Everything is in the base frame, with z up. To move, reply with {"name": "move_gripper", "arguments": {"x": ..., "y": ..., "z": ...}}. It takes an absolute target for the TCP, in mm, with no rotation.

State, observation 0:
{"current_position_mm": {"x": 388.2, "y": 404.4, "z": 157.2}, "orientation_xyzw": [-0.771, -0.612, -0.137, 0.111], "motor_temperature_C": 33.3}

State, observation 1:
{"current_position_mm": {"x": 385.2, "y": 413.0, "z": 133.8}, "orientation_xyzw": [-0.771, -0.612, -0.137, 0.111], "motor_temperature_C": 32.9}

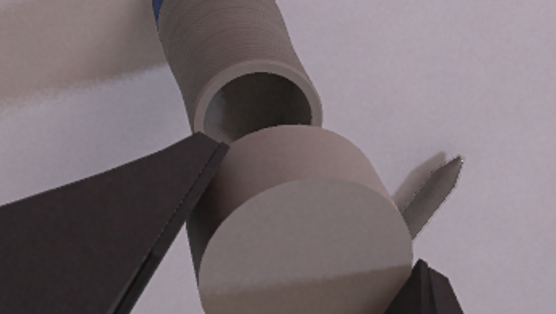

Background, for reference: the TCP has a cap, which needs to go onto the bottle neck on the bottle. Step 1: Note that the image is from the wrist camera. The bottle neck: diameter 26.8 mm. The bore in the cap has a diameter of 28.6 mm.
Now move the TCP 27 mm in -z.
{"name": "move_gripper", "arguments": {"x": 385.2, "y": 413.0, "z": 106.8}}
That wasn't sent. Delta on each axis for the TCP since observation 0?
{"x": -3.0, "y": 8.6, "z": -23.4}
